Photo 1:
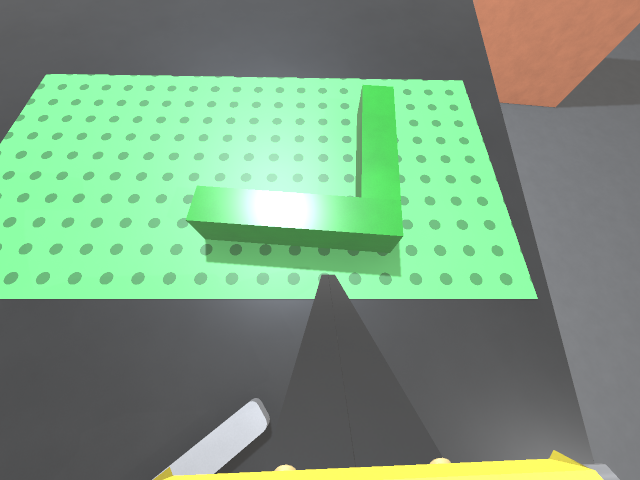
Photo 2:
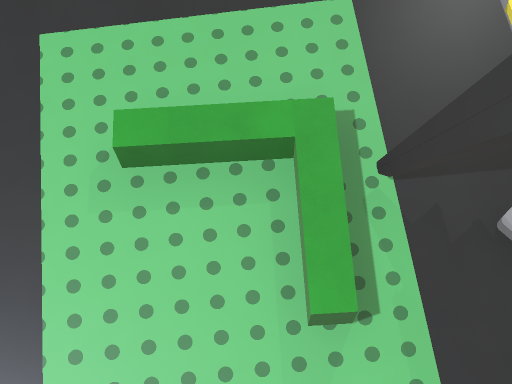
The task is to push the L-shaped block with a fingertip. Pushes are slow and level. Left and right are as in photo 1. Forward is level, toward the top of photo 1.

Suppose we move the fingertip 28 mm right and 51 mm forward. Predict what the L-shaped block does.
It slides, and turns counterclockwise by about 10° (seen from above).

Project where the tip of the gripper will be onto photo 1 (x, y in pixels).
(363, 217)

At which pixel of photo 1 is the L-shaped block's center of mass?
(335, 186)

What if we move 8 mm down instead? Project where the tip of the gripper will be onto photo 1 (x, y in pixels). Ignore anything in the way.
(327, 282)
